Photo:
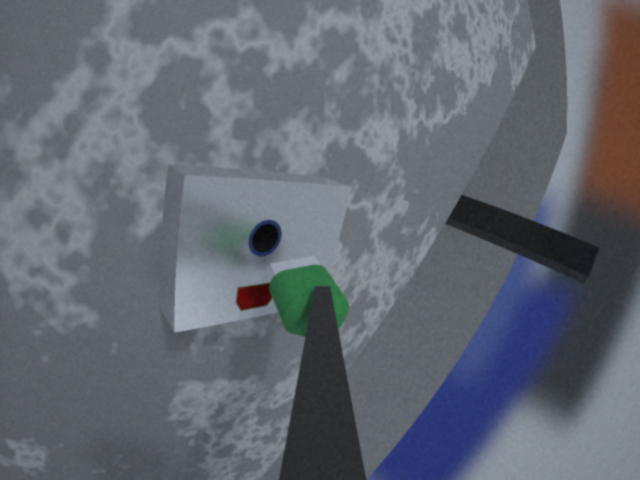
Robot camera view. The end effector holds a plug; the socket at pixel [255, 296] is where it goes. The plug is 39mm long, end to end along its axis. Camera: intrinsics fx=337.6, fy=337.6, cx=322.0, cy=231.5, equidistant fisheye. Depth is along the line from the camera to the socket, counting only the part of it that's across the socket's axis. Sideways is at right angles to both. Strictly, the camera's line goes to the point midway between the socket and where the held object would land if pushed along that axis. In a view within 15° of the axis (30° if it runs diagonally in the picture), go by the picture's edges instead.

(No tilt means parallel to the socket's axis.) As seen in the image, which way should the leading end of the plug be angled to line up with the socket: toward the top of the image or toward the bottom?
bottom
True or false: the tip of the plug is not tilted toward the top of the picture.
False
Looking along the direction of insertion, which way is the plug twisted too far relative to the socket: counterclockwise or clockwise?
counterclockwise
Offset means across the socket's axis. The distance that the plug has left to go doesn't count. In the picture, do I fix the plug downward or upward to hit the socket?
Fix it downward in the picture.
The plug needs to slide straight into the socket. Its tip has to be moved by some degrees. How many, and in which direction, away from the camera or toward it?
12 degrees, toward the camera.
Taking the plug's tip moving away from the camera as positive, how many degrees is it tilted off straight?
12°
